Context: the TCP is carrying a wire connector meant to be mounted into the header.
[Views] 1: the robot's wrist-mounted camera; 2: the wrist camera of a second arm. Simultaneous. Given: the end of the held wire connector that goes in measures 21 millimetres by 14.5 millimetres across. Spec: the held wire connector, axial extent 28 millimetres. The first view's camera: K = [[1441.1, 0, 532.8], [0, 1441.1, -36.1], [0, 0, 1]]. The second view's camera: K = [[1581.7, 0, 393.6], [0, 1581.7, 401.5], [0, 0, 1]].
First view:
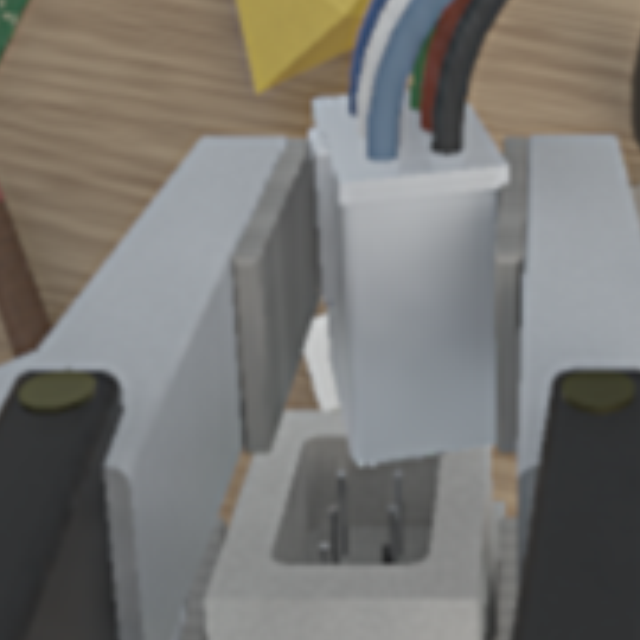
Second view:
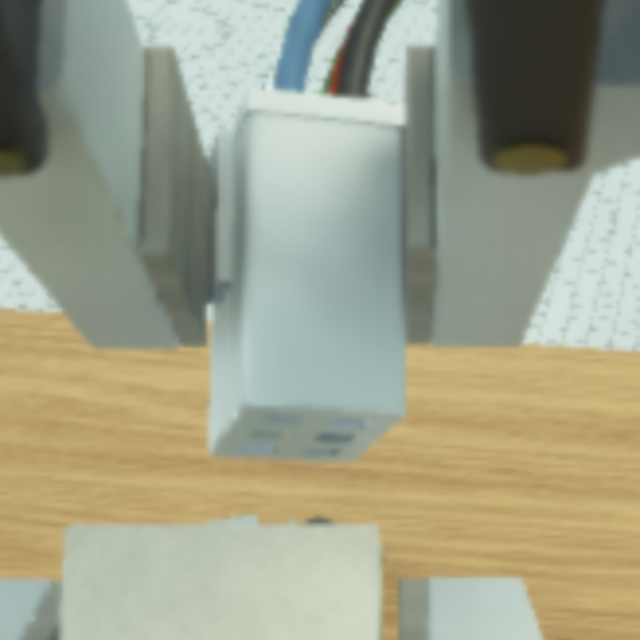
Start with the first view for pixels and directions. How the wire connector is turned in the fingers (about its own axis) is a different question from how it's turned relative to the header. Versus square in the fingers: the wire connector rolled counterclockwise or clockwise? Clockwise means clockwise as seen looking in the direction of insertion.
counterclockwise
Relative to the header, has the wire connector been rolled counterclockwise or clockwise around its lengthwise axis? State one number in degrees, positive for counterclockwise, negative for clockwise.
+15
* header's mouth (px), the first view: (362, 495)
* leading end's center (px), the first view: (412, 398)
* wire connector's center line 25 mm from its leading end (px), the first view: (405, 163)
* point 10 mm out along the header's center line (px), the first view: (358, 407)
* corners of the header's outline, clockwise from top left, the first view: (304, 435), (444, 435), (428, 564), (267, 564)
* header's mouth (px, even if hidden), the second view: (240, 556)
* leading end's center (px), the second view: (302, 436)
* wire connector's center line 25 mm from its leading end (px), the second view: (305, 179)
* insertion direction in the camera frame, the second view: [0.00, 0.97, -0.25]
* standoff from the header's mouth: 10.9 mm
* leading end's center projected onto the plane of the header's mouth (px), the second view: (301, 556)
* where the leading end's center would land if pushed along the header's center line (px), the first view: (415, 494)
